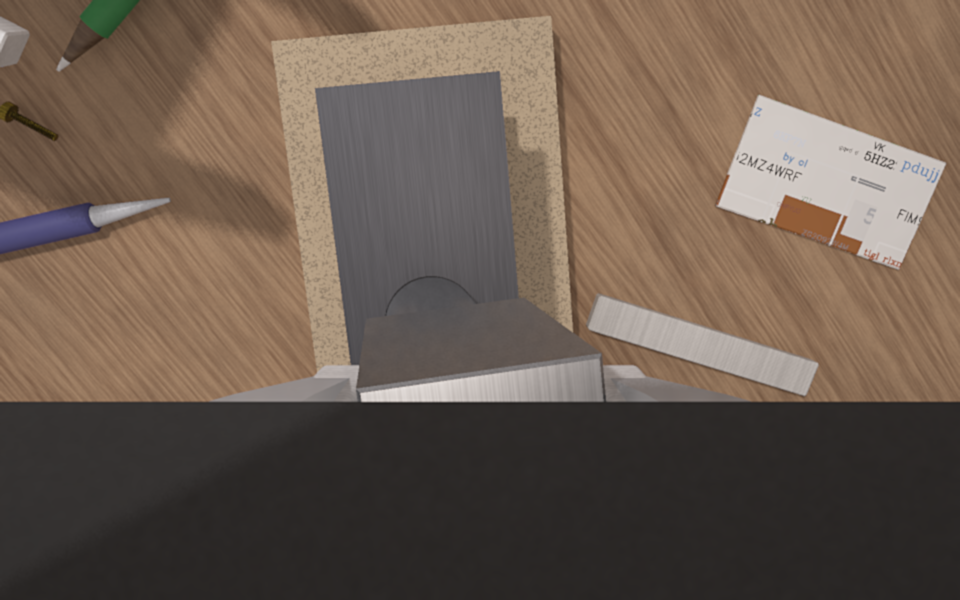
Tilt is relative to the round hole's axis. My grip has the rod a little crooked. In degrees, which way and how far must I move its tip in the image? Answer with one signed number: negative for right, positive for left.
-6°
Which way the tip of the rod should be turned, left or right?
It should be turned to the right.
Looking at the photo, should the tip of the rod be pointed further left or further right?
It should be pointed further right.
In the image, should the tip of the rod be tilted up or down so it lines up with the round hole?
up
